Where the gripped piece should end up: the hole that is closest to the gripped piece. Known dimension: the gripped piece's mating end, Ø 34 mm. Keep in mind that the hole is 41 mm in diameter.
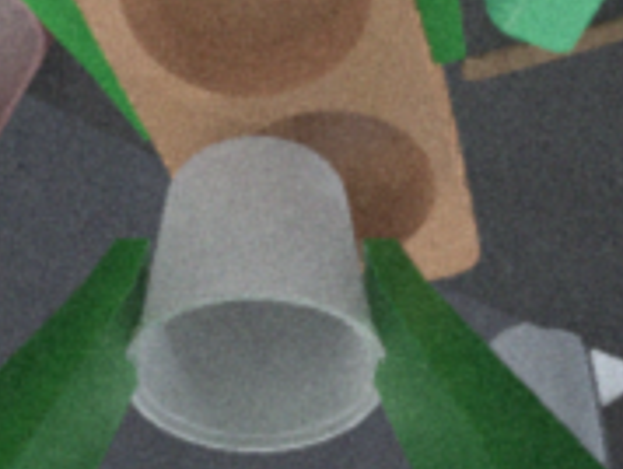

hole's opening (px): [329, 195]
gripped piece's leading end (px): [256, 208]
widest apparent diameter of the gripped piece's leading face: 178 px
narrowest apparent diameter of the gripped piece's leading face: 134 px
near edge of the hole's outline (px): [335, 110]
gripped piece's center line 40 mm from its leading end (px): [255, 378]
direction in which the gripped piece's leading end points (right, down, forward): [0.01, -0.52, 0.86]
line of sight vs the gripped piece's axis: 41.0 degrees
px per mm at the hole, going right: 5.3
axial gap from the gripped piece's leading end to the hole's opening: 2.1 mm
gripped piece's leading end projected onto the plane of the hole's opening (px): [257, 201]
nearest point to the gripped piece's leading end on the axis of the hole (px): [329, 203]

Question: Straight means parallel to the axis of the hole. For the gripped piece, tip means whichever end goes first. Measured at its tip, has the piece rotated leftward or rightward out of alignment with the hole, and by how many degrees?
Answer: Leftward, 3.5°

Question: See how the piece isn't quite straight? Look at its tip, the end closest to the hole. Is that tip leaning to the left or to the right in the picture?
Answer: Left

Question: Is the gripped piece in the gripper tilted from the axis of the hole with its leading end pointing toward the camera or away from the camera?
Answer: away

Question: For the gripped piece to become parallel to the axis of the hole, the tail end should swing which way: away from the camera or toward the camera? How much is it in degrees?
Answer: away, 3.3 degrees

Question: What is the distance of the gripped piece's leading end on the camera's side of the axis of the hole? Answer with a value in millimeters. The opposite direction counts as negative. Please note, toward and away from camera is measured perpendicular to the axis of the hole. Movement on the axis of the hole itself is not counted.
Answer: -2.1
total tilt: 4.9 degrees
